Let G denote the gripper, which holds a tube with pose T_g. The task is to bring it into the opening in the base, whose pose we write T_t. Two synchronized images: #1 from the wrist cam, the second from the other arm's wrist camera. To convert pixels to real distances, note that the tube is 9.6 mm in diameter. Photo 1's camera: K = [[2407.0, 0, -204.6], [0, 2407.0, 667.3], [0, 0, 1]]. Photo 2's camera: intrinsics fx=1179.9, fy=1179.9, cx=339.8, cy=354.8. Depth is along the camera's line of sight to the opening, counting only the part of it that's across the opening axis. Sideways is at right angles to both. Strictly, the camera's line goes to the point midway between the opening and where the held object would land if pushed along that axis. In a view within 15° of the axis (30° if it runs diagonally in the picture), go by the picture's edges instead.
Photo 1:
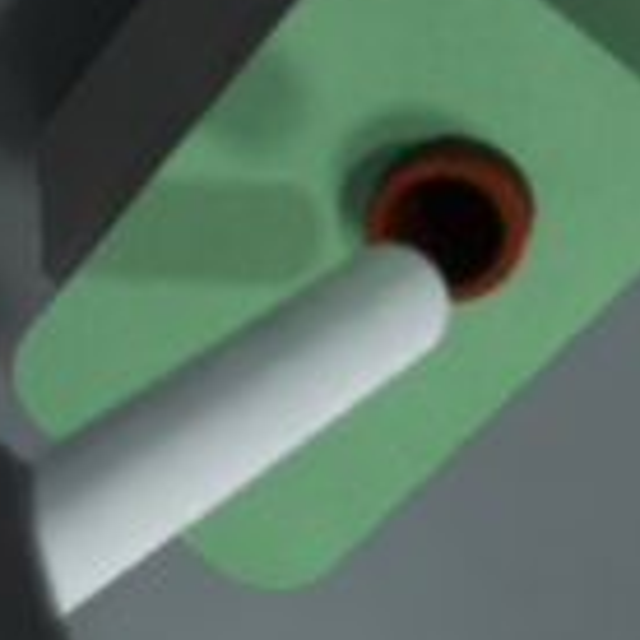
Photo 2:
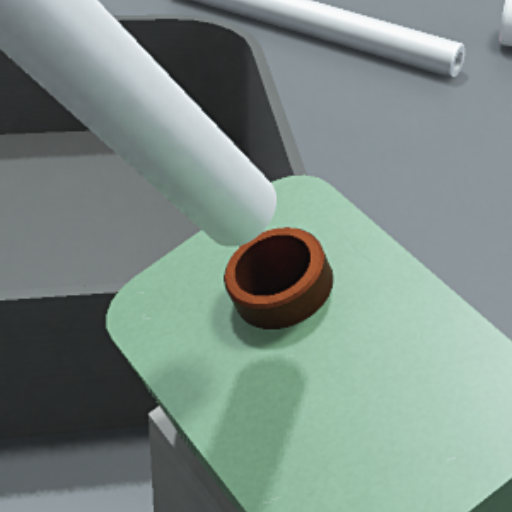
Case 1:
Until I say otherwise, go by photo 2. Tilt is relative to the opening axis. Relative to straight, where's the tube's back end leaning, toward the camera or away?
It's leaning toward the camera.
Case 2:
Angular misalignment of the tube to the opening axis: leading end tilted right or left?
Right
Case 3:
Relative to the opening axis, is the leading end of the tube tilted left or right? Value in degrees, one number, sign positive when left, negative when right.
-14
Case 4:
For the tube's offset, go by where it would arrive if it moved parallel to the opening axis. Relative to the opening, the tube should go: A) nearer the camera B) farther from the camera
B
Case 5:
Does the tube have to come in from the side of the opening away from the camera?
No
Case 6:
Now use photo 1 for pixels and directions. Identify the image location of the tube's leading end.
(390, 302)
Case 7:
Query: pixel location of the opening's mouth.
(443, 232)
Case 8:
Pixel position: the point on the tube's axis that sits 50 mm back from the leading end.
(73, 515)
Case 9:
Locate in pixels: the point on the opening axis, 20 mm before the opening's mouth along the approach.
(397, 335)
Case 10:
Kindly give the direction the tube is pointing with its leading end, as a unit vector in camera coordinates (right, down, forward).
[0.59, -0.39, 0.71]
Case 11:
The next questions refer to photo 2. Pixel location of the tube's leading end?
(240, 210)
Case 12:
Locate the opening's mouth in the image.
(272, 264)
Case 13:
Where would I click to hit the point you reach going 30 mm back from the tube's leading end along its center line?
(85, 59)
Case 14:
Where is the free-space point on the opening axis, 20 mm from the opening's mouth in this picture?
(217, 151)
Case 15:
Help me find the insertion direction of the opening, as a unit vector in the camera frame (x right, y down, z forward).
[0.27, 0.58, 0.76]
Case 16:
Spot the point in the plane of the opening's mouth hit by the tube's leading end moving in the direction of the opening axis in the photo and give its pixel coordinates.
(273, 277)
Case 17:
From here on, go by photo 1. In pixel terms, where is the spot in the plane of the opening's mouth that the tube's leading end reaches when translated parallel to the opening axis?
(418, 241)
